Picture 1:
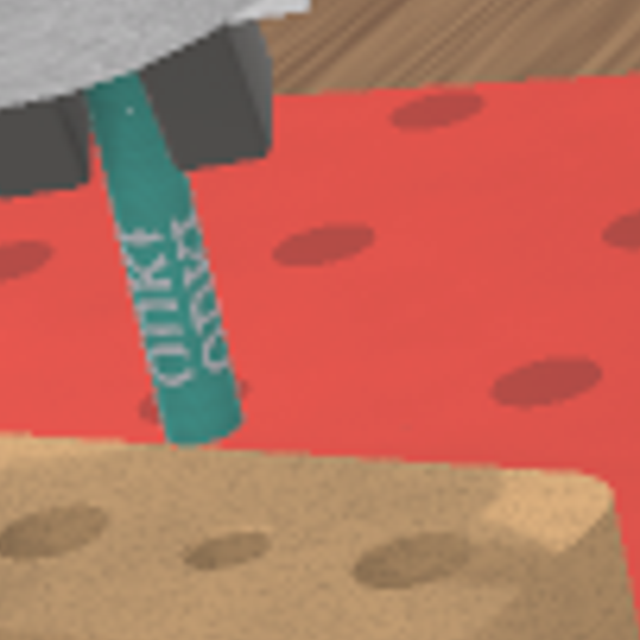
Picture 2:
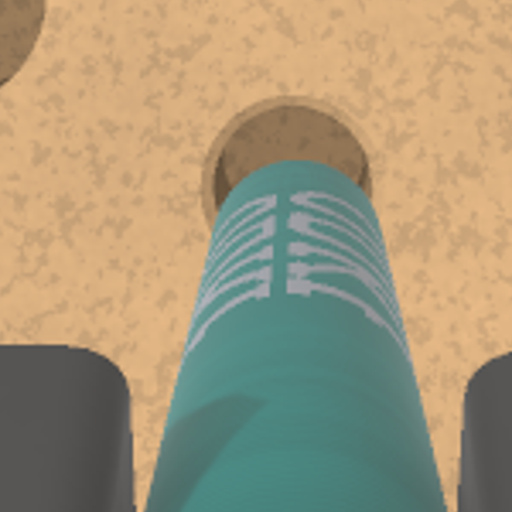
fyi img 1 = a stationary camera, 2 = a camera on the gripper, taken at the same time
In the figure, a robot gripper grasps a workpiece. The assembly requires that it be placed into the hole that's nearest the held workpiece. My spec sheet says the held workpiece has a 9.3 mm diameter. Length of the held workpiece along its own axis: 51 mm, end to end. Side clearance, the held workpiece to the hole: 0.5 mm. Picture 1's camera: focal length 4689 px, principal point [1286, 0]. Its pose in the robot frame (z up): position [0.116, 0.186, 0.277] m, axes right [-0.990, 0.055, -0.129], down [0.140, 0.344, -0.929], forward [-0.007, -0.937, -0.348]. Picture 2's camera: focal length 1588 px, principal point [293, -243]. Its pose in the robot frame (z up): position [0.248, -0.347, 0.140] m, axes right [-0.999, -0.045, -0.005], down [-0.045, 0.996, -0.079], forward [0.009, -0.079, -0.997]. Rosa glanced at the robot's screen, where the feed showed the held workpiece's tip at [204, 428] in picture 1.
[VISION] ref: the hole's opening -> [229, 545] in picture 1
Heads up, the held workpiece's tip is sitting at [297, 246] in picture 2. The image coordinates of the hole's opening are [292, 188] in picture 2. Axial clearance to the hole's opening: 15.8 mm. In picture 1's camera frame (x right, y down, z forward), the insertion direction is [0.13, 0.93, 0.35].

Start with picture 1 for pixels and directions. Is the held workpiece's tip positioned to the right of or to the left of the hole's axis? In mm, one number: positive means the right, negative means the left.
0.3
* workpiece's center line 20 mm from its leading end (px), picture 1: [169, 275]
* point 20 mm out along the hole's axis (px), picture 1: [194, 396]
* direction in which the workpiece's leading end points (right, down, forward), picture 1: [0.13, 0.93, 0.35]
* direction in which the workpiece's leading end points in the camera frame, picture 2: [0.00, 0.08, 1.00]
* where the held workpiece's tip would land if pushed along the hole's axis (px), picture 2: [297, 190]
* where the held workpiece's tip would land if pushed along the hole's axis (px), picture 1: [232, 546]
